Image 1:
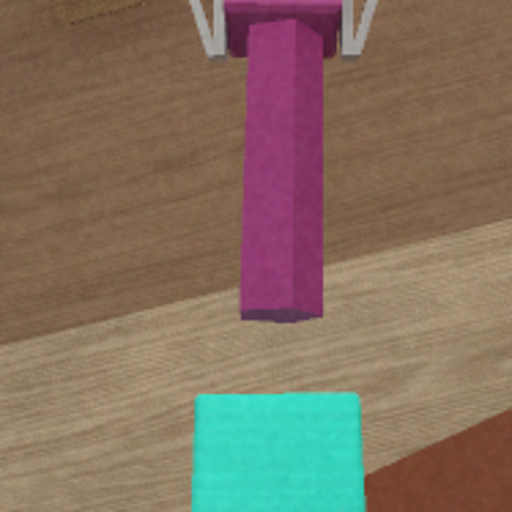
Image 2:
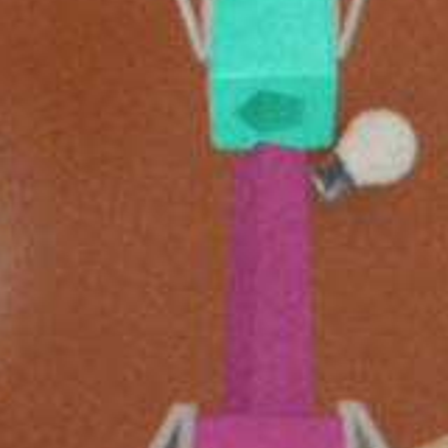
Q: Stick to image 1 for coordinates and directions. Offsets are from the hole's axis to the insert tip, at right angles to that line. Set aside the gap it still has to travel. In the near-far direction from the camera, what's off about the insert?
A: It's too near the camera.
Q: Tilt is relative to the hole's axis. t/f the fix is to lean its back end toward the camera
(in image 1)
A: false
